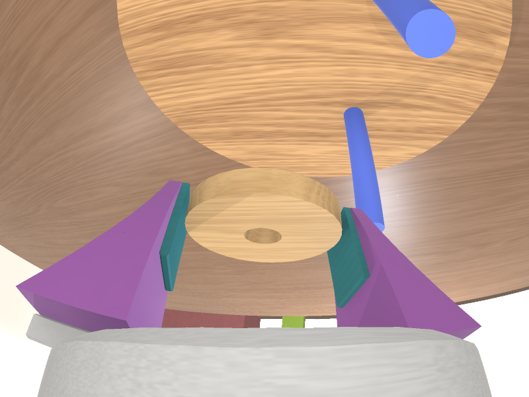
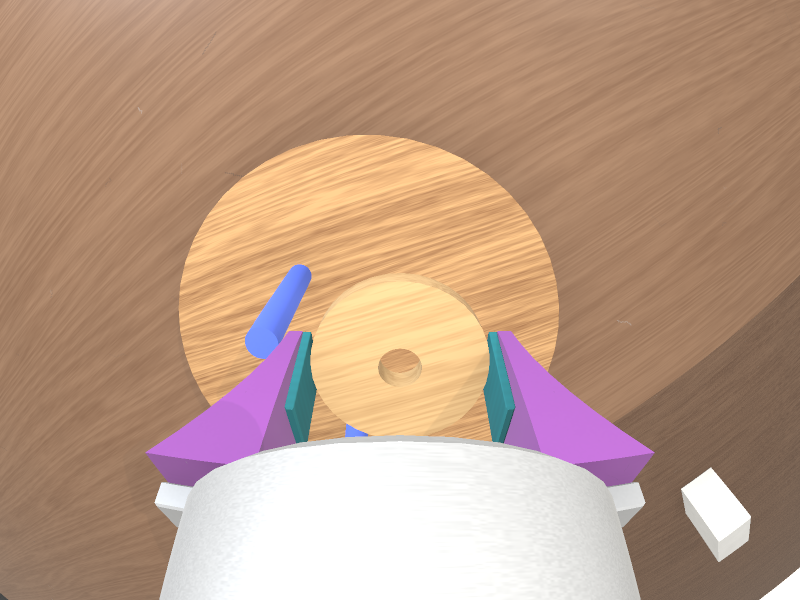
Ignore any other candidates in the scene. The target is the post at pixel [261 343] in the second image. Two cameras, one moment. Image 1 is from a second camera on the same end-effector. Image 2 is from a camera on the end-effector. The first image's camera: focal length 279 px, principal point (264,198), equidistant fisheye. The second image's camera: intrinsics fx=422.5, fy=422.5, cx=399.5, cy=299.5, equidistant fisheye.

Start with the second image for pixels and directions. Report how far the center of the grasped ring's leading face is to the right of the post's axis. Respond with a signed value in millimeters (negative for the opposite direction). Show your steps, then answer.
Leading end at (400,354), post at (261,343)
Gap along the axis ≈ 2.9 mm
Pushed straight on, it lands at (399,349)
Its miss has a component of 137.2 px right
Scale that way ≈ 3.61 px/mm
Offset = 137.2 / 3.61 = 38.0 mm
Final answer: 38.0

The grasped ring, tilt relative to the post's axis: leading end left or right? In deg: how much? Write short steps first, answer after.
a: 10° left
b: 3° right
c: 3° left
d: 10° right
Leading end at (400,354)
10 mm back along its center line: (400,373)
If it were straight, that would be at (401,373)
The difference has a component of 1.9 px left
At about 3.95 px/mm, that's 1.9 / 3.95 = 0.5 mm
Its tail end leans asin(0.5 / 10) = 3° that way, so its leading end points right
Final answer: b

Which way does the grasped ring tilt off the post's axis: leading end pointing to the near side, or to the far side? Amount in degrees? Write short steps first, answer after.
If it were straight, the grasped ring would be seen about 28° from end-on
It's seen about 27° from end-on
Its tail end leans 28 - 27 = 1° to the near side, so its leading end points to the far side
Final answer: far side, 1°

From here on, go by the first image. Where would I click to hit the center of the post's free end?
(371,229)

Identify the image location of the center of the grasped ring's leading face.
(264,214)

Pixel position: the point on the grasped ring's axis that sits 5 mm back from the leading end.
(263,228)

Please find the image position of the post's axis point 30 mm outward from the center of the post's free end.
(376,313)

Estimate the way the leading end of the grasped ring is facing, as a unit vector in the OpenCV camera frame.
[0.06, -0.84, 0.53]

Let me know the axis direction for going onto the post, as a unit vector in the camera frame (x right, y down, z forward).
[0.10, -0.83, 0.56]

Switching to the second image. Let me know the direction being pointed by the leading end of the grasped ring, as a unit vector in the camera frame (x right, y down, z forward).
[0.00, -0.34, 0.94]

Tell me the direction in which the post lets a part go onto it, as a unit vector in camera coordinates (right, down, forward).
[-0.04, -0.35, 0.93]

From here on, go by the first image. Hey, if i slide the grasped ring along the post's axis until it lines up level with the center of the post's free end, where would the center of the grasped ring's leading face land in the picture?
(265,206)
